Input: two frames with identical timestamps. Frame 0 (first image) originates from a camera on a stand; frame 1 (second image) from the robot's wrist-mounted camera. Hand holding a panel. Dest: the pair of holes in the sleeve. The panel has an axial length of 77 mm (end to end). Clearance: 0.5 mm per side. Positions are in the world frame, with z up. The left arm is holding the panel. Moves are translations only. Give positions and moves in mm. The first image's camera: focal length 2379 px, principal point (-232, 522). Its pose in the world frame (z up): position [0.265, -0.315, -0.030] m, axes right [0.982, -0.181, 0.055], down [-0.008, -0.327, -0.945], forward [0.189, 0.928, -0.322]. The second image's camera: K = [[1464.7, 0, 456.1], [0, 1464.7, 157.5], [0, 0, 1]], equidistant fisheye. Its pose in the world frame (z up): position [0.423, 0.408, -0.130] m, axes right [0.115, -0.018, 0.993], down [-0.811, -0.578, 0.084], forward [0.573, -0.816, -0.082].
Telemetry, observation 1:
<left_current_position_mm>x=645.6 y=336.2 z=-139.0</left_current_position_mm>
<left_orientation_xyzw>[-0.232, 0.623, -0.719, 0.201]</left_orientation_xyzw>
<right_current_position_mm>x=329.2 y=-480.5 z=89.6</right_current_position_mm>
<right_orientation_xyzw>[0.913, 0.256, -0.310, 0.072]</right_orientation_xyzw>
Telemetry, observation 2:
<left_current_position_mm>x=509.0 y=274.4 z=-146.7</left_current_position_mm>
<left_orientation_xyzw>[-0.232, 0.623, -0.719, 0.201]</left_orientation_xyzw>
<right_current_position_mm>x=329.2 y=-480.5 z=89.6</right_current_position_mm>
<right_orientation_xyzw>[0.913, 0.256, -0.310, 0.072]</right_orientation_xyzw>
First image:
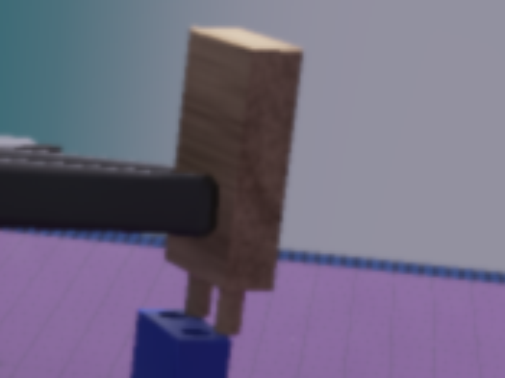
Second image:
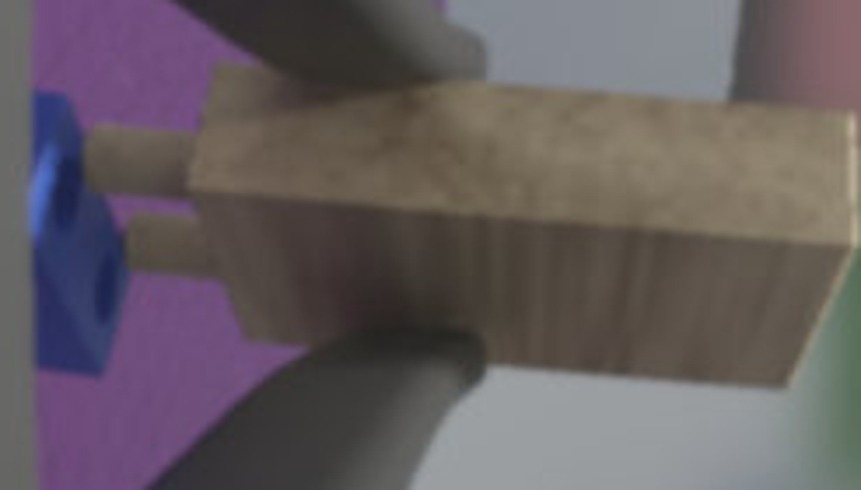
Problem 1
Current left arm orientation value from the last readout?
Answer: [-0.232, 0.623, -0.719, 0.201]
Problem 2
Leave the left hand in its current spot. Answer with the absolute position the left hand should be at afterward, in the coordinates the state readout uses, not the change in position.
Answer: x=509.0 y=274.4 z=-146.7
